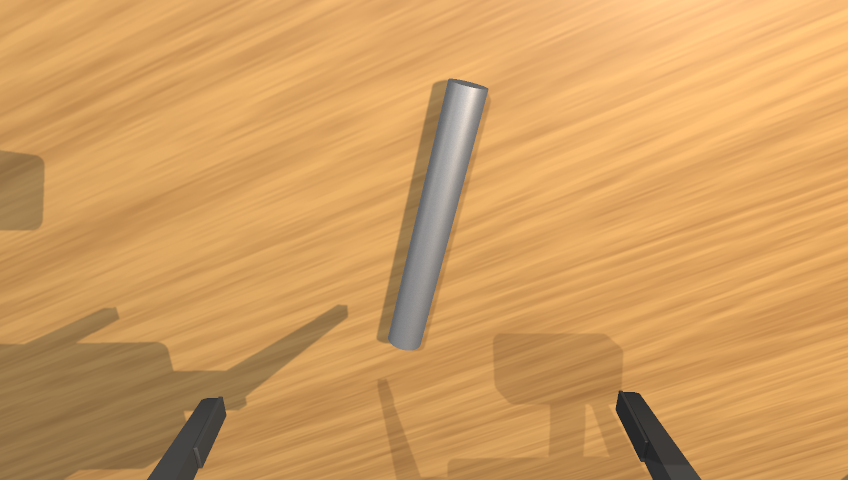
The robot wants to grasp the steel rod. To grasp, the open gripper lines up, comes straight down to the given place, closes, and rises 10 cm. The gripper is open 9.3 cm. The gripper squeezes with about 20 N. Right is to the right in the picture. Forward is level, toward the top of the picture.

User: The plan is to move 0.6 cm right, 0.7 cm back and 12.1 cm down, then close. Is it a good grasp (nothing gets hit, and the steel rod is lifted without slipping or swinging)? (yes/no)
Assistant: no

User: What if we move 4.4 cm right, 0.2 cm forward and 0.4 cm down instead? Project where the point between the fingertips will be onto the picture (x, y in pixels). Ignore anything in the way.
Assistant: (599, 384)

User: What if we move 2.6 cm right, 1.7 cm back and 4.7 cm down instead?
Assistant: (498, 343)
